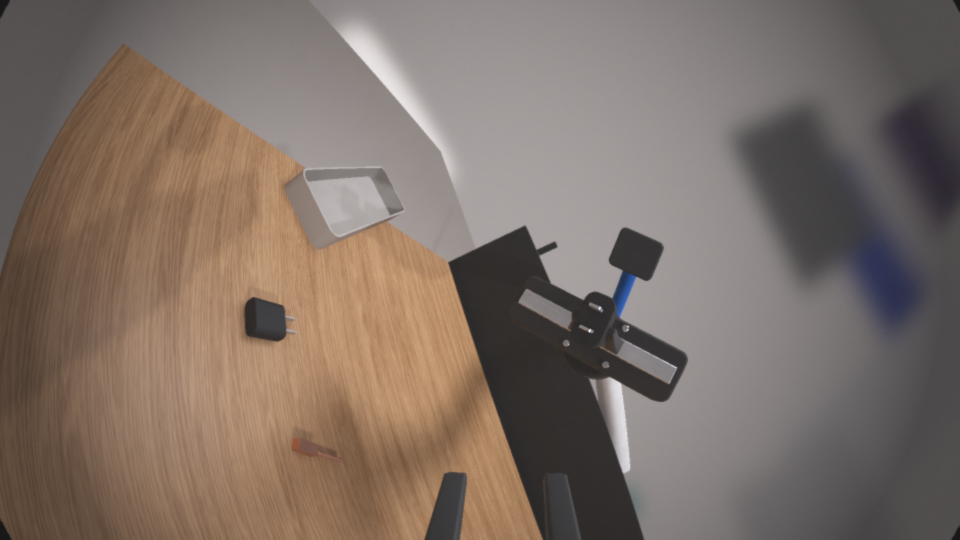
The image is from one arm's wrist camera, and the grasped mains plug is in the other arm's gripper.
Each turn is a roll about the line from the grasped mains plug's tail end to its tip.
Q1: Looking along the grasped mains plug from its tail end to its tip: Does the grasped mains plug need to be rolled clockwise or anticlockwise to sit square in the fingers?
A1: anticlockwise
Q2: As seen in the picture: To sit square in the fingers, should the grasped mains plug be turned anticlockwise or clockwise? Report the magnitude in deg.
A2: 3° clockwise
